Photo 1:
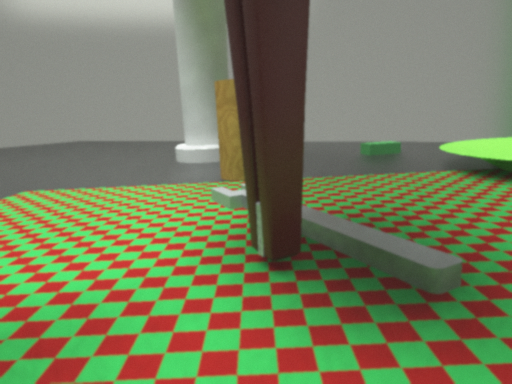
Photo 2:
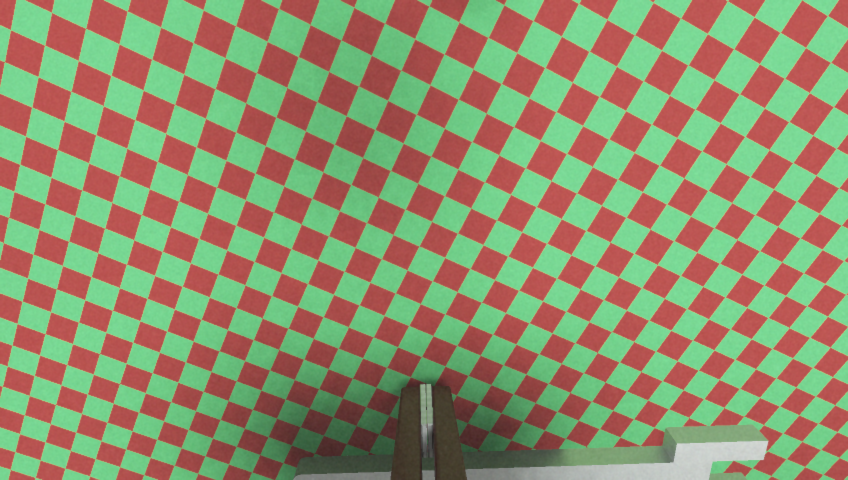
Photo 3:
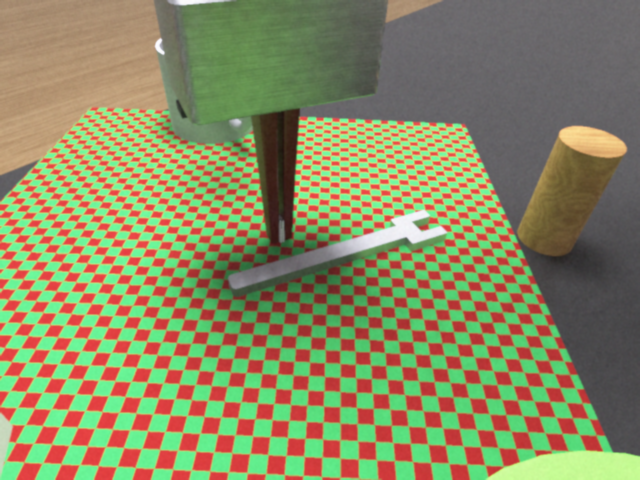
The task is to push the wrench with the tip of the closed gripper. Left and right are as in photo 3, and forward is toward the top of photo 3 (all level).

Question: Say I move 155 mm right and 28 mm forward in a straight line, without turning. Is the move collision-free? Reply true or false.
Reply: false
